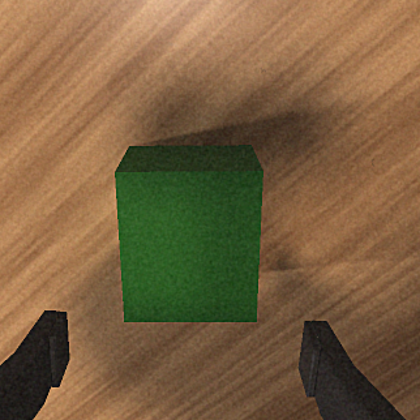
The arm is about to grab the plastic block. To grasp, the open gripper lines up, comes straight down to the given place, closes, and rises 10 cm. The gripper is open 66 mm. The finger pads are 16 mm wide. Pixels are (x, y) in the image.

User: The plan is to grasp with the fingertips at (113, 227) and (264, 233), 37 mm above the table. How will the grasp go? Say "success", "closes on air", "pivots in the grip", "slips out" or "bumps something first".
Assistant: success
